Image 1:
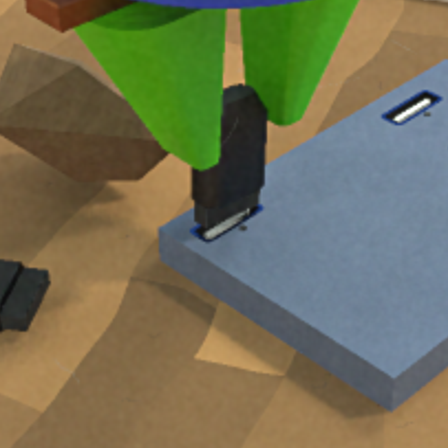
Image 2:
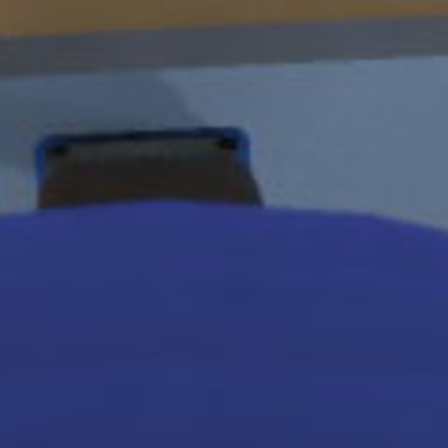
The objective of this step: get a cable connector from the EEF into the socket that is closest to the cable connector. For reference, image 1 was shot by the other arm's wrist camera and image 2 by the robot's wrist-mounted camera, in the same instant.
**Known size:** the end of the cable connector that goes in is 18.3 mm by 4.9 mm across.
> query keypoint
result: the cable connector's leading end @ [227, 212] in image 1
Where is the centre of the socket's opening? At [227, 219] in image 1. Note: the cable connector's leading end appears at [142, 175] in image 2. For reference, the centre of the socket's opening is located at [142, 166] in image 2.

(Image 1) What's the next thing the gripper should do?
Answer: Tilt the cable connector's tail end 3° left and 5° closer to the camera, pivoting on its tip. Twist it 3° counterclockwise, as seen from its tail end. Then push it straight in.
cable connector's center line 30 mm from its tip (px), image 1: [230, 106]
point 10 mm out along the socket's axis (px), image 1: [226, 187]
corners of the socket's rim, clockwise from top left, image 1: [192, 231], [245, 199], [261, 208], [208, 240]
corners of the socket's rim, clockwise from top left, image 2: [43, 145], [239, 135], [240, 185], [48, 195]
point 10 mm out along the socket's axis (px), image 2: [141, 216]
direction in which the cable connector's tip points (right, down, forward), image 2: [-0.13, -0.39, 0.91]
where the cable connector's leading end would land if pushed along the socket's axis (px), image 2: [142, 165]
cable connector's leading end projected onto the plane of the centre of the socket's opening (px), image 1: [227, 219]

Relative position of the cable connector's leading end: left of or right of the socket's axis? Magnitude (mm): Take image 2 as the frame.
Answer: 0.0 mm

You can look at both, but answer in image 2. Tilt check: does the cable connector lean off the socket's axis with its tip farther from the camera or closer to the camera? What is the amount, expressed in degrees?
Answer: farther, 2°

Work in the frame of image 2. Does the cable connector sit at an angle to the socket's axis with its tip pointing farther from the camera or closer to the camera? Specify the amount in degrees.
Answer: farther, 2°
